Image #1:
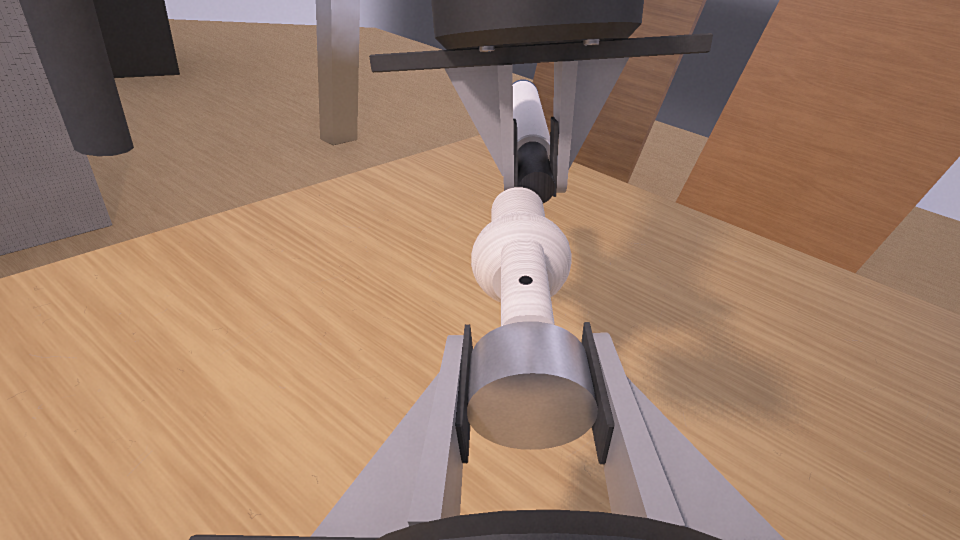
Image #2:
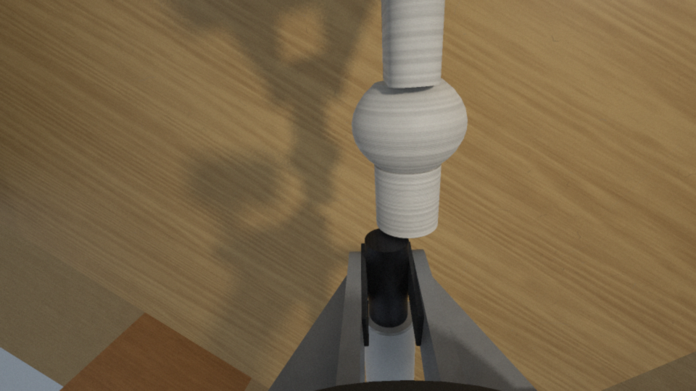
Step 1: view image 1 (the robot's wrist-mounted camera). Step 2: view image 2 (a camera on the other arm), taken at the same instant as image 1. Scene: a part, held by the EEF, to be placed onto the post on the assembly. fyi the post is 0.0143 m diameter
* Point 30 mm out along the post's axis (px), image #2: (384, 150)
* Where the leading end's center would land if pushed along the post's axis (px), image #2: (406, 224)

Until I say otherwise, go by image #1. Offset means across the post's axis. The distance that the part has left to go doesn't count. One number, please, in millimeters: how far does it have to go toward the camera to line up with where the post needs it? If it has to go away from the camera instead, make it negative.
+8.1 mm

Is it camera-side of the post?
No.
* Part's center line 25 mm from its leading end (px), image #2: (407, 153)
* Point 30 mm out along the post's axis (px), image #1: (543, 229)
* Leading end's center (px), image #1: (517, 210)
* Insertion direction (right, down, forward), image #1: [0.04, -0.61, 0.79]
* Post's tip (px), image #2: (386, 239)
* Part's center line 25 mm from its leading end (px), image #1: (519, 245)
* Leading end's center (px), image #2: (406, 222)
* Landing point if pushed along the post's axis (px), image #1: (517, 209)
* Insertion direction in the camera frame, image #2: [0.07, 0.90, 0.43]
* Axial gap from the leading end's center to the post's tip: 0.8 mm
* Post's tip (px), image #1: (536, 188)

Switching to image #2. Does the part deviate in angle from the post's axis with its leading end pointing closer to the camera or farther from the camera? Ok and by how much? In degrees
0.0 degrees
